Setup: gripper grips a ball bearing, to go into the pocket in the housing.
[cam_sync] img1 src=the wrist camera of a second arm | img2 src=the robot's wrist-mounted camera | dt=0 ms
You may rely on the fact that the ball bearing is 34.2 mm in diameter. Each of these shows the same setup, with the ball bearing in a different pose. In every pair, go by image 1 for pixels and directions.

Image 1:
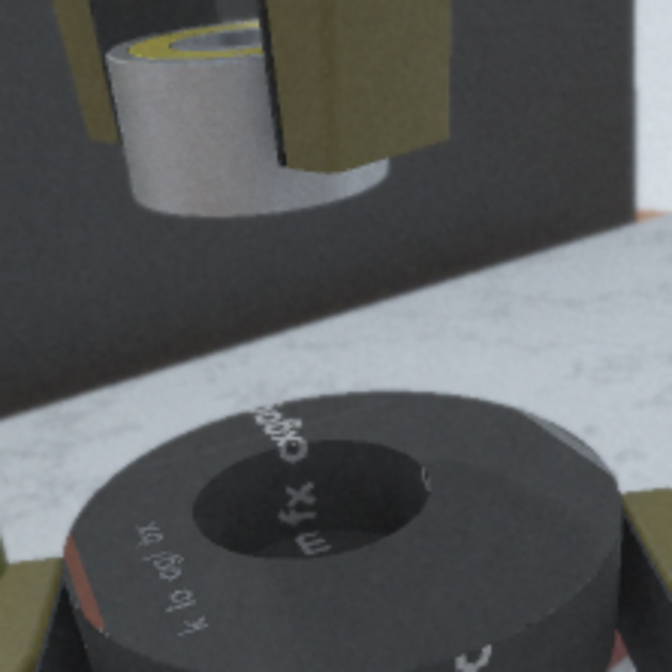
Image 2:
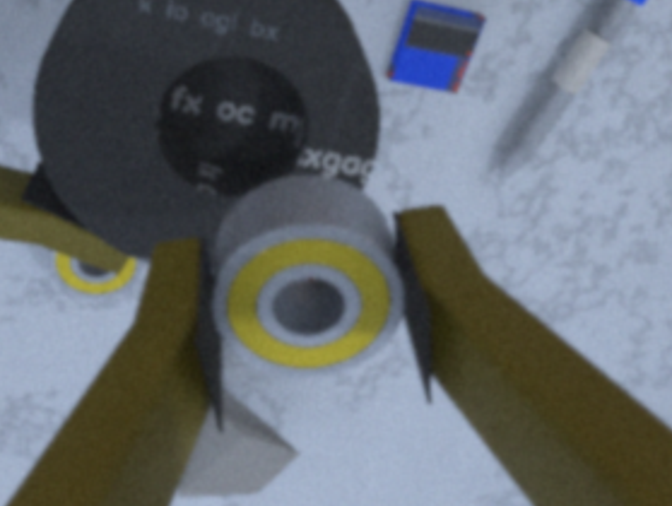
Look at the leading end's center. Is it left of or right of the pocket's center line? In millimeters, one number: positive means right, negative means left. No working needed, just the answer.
-0.7
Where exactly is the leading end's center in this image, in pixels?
[260, 178]
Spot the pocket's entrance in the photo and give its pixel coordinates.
[311, 494]
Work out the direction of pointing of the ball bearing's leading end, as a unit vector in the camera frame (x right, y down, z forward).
[0.07, 0.80, 0.59]

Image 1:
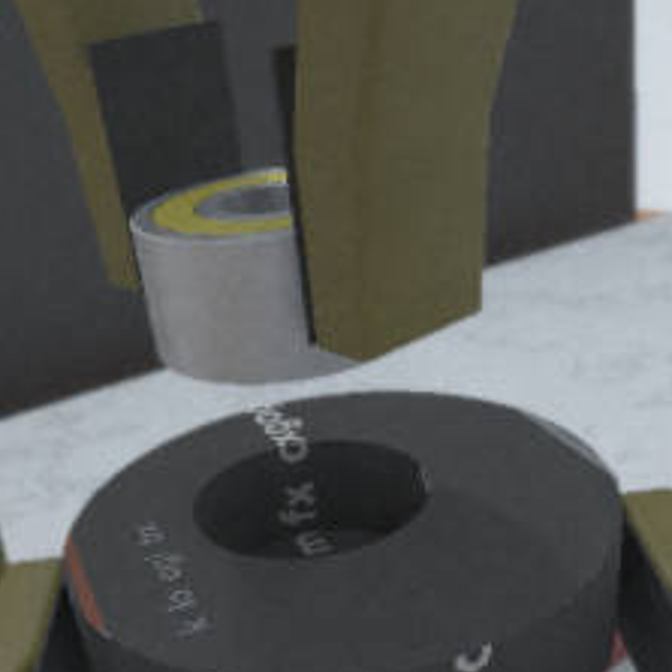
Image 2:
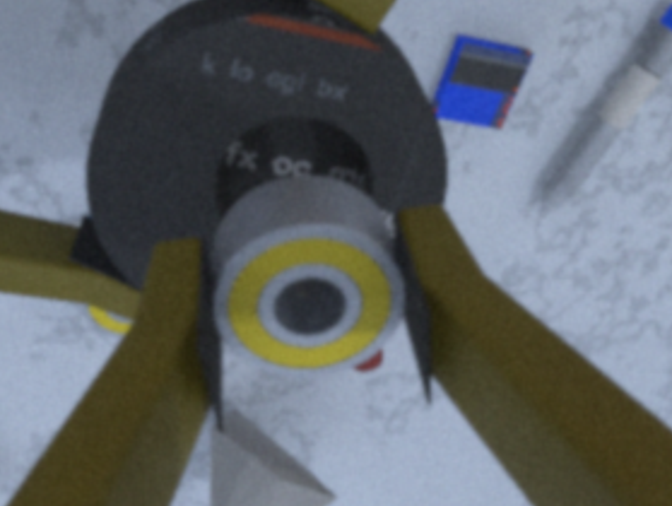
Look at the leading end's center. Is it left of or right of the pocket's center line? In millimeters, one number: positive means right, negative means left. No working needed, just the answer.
0.0
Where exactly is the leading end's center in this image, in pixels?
[288, 332]
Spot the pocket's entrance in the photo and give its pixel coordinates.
[311, 494]
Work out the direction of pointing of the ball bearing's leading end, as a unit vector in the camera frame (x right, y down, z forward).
[0.10, 0.82, 0.57]

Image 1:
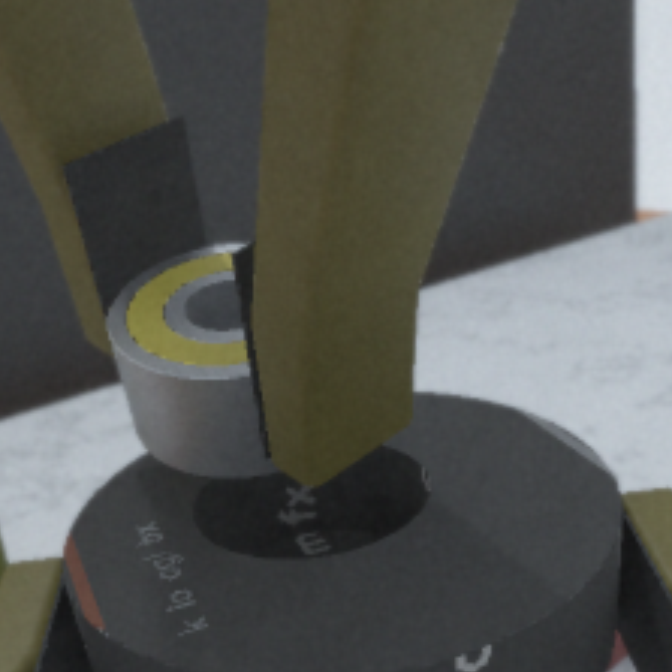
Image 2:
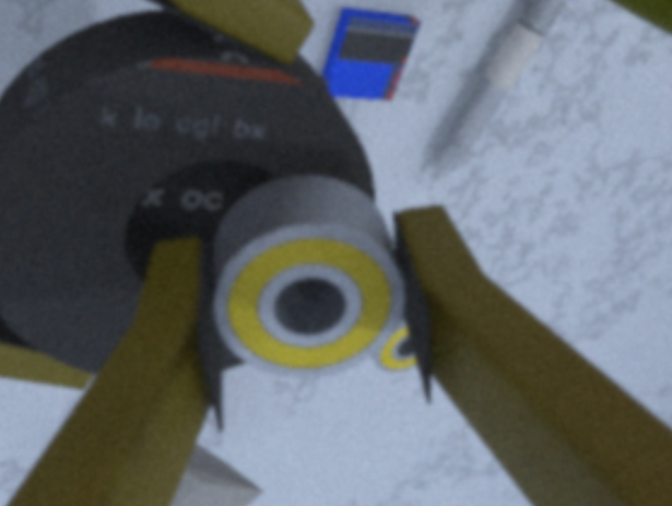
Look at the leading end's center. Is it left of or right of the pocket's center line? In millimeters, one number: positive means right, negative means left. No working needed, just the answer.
-7.3
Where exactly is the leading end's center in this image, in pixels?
[246, 403]
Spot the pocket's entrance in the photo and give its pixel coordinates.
[311, 494]
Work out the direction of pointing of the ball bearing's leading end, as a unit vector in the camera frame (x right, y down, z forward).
[0.06, 0.67, 0.74]
